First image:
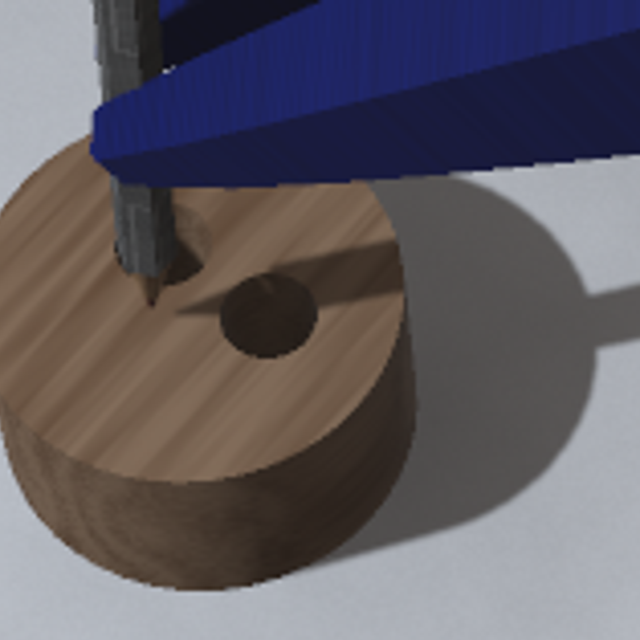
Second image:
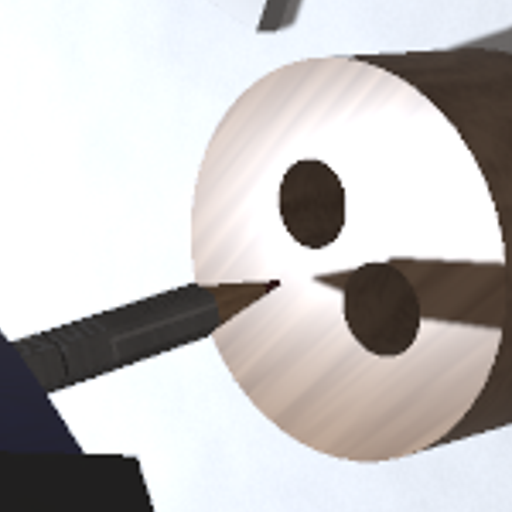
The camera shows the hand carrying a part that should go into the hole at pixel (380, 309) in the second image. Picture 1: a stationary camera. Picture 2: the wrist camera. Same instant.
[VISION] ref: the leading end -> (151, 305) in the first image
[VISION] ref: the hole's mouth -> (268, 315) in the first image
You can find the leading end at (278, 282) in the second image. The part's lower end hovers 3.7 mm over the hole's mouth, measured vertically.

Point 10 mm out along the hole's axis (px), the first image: (261, 274)
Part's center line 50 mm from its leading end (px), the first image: (135, 114)
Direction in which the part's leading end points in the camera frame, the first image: [-0.06, 0.28, 0.96]
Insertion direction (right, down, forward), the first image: [0.01, 0.37, 0.93]
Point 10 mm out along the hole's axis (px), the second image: (325, 320)
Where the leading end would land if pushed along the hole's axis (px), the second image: (297, 279)
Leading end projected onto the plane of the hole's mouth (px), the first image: (154, 320)

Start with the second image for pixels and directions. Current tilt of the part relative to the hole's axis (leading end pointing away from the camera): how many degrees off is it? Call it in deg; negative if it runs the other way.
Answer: 1

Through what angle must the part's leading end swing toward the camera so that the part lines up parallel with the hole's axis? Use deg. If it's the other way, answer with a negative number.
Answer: 1

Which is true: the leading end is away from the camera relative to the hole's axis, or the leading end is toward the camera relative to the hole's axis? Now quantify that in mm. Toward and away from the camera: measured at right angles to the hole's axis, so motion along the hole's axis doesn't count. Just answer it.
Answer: Away, 13 mm

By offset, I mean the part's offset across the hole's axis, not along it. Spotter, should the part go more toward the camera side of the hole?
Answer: Yes

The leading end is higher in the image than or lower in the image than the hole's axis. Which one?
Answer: Higher

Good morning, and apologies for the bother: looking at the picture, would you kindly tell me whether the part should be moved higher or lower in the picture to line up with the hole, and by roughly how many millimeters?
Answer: Lower, by 6 mm

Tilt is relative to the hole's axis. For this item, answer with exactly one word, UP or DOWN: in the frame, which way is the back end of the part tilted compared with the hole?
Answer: DOWN
